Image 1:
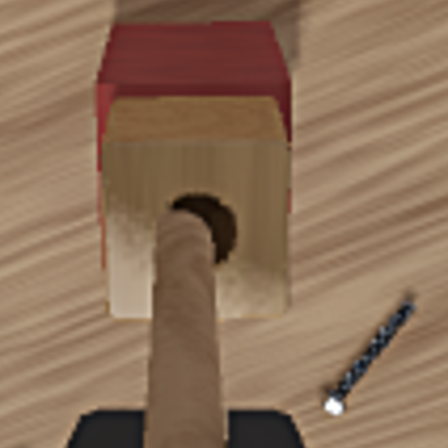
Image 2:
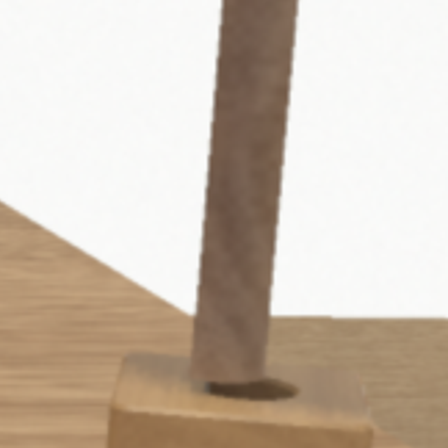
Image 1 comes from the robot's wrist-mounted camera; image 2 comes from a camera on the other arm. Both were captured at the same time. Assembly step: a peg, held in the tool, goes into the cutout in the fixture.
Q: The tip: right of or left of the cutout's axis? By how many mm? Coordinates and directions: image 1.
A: 2 mm left
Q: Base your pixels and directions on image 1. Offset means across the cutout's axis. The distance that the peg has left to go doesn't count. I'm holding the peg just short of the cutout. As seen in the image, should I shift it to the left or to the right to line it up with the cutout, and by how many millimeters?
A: To the right, 2 mm
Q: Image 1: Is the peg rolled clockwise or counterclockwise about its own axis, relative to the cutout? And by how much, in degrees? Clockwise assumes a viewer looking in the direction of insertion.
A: 0.6 degrees clockwise
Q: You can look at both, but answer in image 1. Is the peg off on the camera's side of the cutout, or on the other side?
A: the other side
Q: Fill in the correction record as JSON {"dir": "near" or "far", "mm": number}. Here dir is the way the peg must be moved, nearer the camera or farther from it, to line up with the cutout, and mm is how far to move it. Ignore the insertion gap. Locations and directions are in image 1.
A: {"dir": "near", "mm": 1}
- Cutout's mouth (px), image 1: (196, 233)
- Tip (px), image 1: (177, 244)
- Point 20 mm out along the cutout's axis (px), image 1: (198, 285)
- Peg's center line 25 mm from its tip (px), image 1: (176, 314)
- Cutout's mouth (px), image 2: (242, 386)
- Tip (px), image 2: (217, 371)
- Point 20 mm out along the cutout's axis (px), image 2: (262, 167)
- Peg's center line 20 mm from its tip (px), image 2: (236, 151)
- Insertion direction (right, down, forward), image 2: [-0.09, 0.98, 0.20]
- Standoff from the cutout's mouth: 1 mm
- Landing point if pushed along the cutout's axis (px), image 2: (216, 386)
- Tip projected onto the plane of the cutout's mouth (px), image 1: (177, 241)
